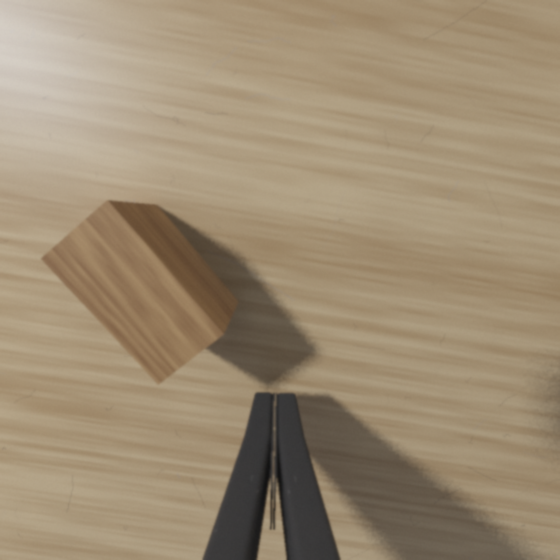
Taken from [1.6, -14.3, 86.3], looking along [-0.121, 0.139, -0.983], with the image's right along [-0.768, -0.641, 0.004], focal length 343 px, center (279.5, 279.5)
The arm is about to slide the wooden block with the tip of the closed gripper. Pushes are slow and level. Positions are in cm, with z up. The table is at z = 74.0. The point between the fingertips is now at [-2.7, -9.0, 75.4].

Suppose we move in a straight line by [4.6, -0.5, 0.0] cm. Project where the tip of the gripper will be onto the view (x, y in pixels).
[177, 322]

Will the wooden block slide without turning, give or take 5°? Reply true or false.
false

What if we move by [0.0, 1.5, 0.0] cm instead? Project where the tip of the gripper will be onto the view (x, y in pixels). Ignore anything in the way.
[247, 443]

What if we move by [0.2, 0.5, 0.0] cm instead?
[262, 419]

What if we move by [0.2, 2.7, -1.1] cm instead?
[227, 441]

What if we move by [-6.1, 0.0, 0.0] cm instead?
[401, 508]
